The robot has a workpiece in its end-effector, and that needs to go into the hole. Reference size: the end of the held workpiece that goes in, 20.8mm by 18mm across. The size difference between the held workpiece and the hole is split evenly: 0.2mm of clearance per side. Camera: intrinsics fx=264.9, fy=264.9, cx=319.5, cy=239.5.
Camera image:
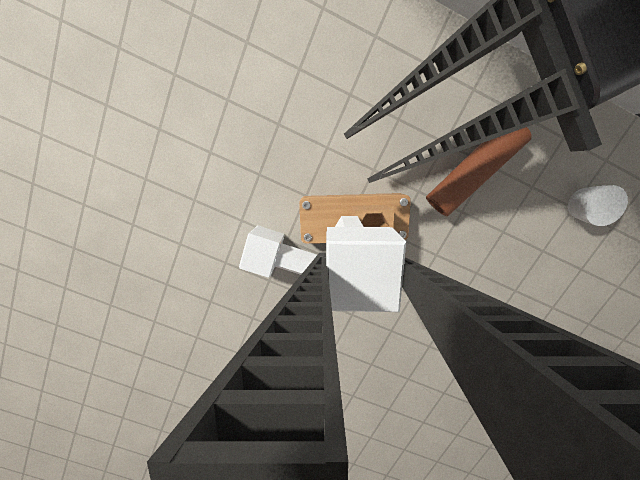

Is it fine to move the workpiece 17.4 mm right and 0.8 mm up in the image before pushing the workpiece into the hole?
Yes. It's already straight, so go ahead.

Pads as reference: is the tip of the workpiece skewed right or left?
Right

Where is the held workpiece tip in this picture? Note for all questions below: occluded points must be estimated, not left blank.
x=349, y=229

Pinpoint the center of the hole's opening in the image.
x=374, y=227

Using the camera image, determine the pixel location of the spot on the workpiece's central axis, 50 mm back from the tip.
x=356, y=252

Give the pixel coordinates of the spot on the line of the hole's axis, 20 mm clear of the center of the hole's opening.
x=380, y=234

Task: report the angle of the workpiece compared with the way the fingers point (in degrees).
2°

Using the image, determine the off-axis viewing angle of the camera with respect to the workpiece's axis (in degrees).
14°

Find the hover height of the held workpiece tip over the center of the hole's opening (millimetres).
2.7 mm

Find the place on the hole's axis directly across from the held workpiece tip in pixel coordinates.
x=375, y=228

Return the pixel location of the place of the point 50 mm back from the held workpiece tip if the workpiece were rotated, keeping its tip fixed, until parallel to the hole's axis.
x=359, y=251

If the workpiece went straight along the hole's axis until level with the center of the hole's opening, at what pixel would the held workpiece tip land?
x=348, y=228
